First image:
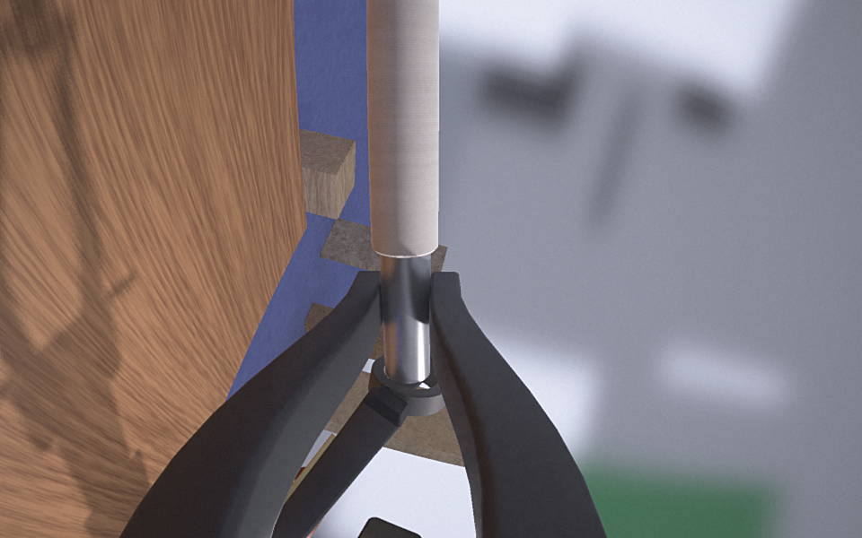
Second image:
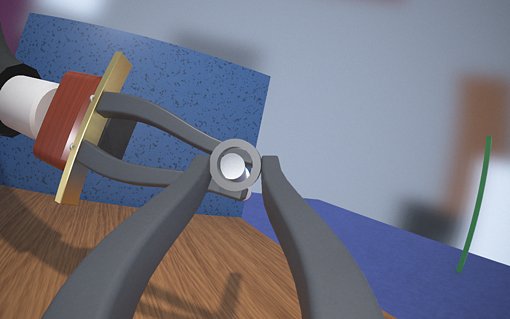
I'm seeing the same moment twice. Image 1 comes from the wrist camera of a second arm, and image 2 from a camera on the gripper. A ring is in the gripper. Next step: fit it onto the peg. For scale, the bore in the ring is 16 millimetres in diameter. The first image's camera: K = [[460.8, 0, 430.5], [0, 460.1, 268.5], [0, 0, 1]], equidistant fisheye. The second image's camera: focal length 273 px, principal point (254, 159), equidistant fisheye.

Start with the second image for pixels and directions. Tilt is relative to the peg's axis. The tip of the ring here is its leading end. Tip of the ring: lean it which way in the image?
Left
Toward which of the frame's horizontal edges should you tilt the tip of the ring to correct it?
Toward the bottom edge
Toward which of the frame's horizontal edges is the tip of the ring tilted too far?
Toward the top edge
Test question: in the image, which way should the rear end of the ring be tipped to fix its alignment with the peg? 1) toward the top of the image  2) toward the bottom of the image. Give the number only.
1
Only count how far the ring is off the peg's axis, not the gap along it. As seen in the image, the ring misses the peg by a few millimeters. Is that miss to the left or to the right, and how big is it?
To the right, 3 mm
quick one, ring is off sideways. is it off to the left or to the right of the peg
to the right
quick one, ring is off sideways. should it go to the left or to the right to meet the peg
to the left
